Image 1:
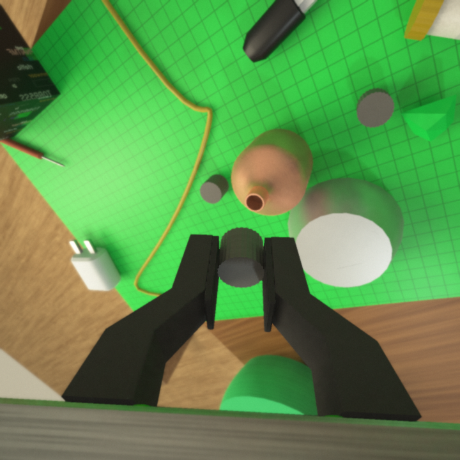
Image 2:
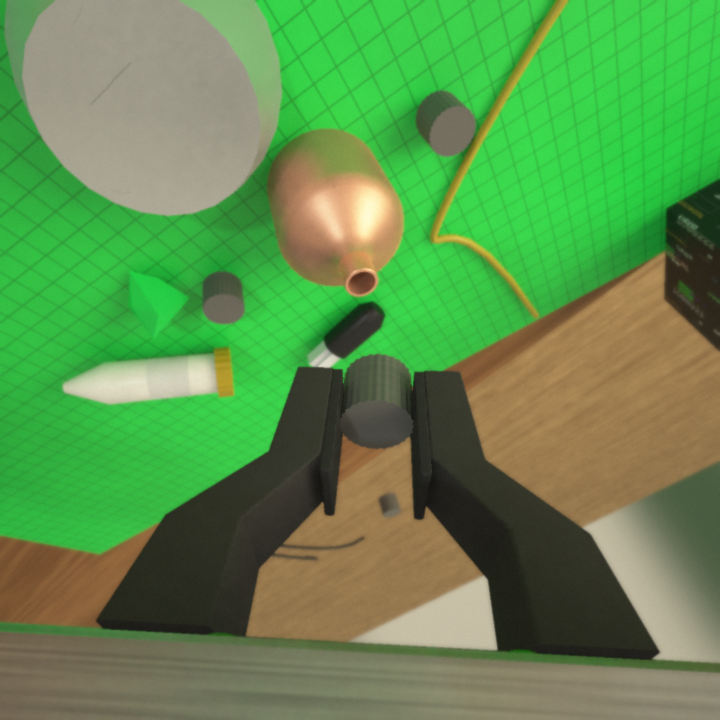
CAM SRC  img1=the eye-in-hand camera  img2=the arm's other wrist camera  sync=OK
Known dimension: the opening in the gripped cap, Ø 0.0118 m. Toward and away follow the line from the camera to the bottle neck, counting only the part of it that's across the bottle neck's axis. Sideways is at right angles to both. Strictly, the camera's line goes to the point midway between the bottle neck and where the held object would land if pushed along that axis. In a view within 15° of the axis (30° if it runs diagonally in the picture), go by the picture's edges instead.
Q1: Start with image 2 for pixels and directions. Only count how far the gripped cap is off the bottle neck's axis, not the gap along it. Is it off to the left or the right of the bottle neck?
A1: left

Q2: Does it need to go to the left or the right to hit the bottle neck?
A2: right

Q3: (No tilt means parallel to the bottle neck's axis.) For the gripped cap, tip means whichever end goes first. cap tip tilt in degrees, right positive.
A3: 14.0

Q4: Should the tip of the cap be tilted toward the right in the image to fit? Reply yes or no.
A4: no

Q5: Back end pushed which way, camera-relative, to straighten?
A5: Away from the camera.
